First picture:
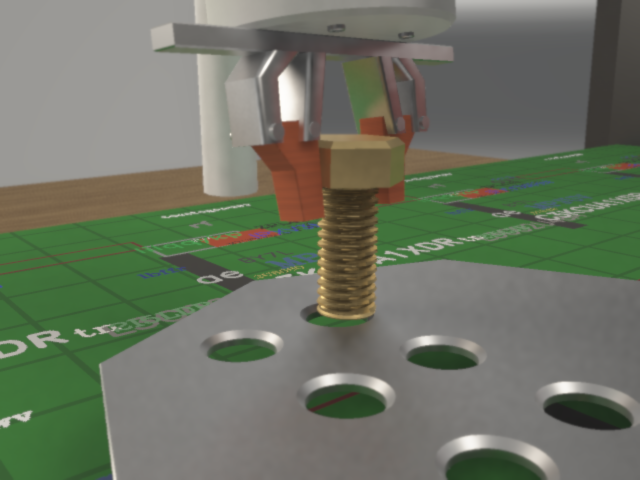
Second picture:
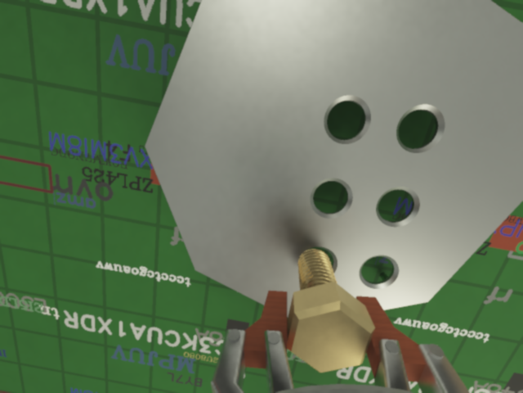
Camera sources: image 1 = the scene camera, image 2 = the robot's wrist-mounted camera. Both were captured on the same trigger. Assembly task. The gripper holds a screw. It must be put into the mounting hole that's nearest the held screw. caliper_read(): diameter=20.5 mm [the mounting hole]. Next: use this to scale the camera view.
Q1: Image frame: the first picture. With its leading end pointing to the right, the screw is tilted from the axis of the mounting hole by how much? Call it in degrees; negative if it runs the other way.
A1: -1.0

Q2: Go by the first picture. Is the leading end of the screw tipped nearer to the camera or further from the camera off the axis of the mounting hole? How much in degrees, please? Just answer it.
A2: nearer, 1.2 degrees

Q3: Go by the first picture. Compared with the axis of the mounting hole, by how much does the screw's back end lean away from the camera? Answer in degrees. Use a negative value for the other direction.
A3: 1.2

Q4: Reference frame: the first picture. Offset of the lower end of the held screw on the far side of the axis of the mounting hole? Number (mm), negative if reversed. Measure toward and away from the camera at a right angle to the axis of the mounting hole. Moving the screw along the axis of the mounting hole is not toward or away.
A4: 1.4

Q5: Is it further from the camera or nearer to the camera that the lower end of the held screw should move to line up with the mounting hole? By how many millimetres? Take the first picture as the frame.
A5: nearer, 1.4 mm
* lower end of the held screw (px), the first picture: (346, 311)
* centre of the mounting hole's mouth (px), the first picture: (336, 313)
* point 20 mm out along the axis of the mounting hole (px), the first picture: (336, 254)
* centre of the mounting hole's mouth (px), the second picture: (318, 264)
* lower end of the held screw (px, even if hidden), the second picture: (313, 262)
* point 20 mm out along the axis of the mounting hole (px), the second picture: (323, 284)
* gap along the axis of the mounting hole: 0.4 mm
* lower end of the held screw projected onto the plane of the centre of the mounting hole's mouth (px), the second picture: (313, 261)
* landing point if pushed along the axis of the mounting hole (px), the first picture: (346, 312)

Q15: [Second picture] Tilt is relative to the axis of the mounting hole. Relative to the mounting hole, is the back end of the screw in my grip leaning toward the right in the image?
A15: No

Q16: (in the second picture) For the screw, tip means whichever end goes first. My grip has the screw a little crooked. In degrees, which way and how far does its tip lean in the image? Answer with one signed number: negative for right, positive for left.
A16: -1.5°

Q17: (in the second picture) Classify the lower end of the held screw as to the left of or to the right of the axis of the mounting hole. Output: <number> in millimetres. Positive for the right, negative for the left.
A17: -2.4

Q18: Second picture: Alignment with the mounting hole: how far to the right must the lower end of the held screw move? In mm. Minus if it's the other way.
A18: 2.4
